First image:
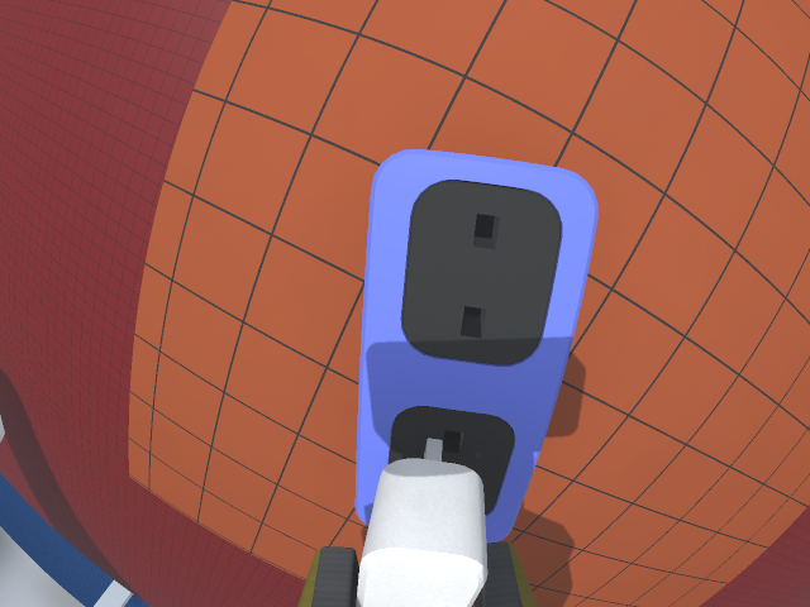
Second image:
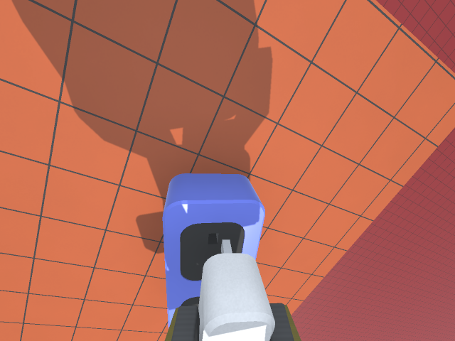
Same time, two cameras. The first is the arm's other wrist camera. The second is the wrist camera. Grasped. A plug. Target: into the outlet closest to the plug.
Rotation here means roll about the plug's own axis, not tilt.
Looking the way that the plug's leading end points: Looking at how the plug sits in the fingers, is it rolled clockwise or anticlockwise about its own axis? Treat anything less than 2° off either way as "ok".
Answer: Clockwise
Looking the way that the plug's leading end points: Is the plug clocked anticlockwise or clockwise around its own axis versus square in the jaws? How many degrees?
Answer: Clockwise, 9°
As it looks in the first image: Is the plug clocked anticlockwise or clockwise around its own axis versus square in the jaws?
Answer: Clockwise
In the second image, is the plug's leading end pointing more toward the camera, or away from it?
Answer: Away
